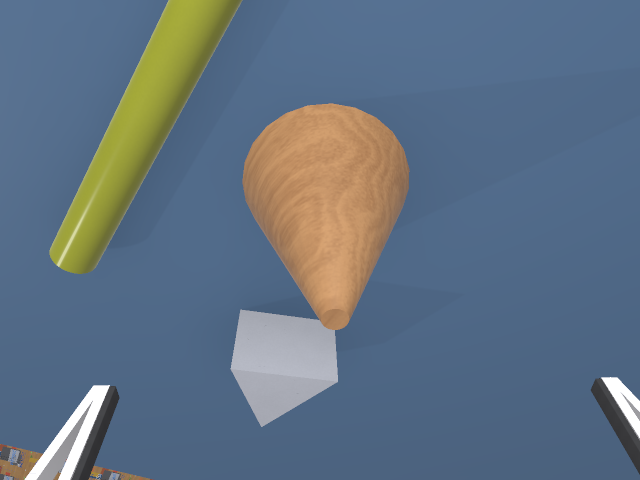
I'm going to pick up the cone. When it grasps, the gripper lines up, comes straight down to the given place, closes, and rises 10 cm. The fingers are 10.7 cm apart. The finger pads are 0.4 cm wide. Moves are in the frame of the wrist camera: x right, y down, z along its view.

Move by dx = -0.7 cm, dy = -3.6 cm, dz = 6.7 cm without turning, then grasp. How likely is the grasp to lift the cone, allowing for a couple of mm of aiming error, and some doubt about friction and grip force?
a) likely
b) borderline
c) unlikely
a
